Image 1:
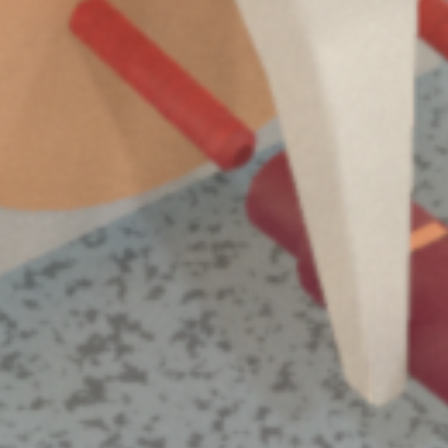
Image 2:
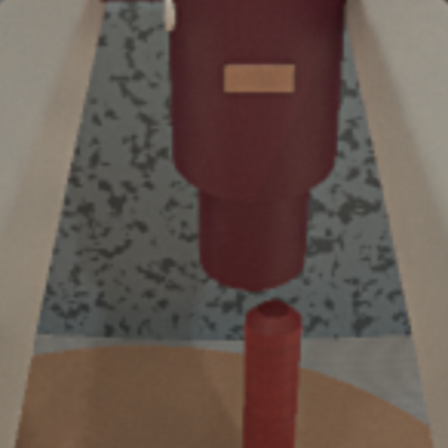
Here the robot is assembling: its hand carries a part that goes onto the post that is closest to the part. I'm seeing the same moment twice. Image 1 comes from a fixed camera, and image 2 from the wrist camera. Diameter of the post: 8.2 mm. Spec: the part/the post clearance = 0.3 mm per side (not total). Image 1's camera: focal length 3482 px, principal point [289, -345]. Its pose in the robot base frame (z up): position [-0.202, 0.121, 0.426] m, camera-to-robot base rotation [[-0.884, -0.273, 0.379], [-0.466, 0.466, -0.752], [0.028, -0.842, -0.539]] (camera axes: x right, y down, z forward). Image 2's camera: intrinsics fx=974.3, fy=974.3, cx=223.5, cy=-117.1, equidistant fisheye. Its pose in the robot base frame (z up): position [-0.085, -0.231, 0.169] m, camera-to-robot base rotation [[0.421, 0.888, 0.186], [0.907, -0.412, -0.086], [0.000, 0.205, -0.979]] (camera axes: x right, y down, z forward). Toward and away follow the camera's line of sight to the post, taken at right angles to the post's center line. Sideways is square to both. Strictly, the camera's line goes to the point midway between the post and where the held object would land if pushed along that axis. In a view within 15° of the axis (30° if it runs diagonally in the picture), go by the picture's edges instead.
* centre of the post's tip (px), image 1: [243, 156]
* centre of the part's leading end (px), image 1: [281, 188]
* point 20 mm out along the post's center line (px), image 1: [318, 224]
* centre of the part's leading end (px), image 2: [252, 257]
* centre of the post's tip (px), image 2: [273, 308]
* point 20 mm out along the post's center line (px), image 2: [277, 189]
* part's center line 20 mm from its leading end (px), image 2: [254, 142]
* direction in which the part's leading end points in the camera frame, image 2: [0.00, 0.95, 0.31]
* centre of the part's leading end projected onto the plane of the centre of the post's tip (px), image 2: [251, 293]
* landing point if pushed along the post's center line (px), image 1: [257, 166]

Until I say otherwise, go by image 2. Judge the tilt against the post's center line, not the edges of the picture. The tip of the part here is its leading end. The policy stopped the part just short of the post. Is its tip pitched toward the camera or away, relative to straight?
Its tip is pitched away from the camera.

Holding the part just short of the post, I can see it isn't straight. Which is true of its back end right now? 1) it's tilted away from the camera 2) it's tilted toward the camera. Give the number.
2

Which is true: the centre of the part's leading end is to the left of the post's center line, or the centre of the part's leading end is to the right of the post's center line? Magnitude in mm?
3.2 mm left

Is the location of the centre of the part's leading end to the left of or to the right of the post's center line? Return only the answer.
left

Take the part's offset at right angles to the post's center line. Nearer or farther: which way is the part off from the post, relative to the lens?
Farther

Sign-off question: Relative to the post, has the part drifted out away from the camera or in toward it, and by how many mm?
Out away from the camera, 3.6 mm
